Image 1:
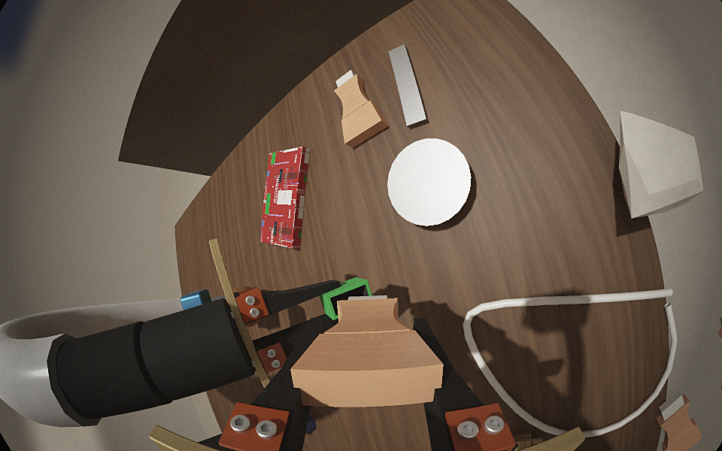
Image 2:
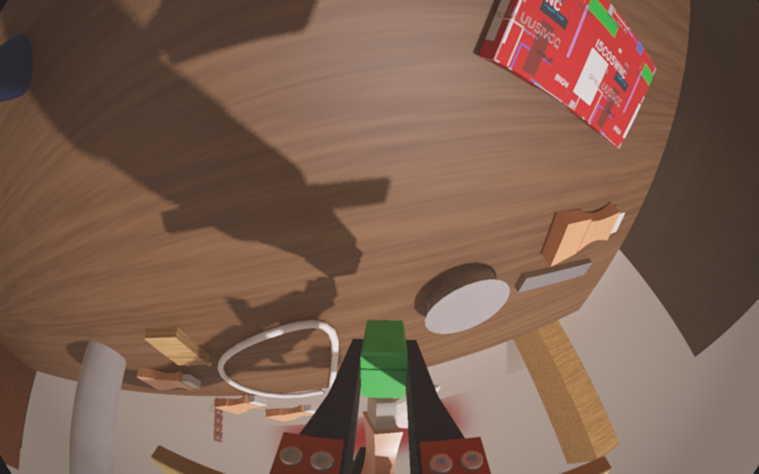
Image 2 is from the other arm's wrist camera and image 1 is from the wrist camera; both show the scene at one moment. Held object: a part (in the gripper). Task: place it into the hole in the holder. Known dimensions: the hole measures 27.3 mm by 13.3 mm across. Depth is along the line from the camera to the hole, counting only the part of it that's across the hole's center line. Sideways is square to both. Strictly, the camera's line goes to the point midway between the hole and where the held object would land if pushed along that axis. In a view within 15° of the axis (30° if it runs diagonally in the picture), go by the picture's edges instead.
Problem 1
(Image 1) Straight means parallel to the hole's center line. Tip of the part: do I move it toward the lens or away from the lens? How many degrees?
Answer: Toward the lens, 19°

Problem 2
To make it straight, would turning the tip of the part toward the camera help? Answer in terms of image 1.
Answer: Yes

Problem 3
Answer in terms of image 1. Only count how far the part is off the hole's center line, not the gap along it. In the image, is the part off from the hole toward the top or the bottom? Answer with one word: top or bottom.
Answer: top

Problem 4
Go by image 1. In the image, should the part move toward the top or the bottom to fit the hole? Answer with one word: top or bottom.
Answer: bottom

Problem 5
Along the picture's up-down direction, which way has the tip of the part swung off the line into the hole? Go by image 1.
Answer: Upward

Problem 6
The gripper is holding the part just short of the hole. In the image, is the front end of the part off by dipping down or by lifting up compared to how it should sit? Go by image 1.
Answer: up

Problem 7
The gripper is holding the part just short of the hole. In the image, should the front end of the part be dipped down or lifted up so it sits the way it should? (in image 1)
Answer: down

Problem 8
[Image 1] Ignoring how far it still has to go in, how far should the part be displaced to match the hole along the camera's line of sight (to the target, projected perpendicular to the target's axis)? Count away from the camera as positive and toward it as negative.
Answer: -4 mm

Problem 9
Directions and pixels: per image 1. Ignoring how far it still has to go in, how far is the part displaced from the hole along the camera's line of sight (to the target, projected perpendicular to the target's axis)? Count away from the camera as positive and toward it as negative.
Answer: +4 mm

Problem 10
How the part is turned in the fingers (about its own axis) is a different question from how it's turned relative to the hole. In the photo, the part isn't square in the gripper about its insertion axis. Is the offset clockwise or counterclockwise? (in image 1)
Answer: Counterclockwise

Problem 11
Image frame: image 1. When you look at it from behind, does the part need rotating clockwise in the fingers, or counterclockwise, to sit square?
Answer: clockwise

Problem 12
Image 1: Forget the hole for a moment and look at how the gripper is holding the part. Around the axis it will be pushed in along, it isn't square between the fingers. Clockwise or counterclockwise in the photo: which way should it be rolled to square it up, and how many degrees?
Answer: clockwise, 3 degrees

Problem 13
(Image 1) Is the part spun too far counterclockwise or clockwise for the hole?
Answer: Clockwise
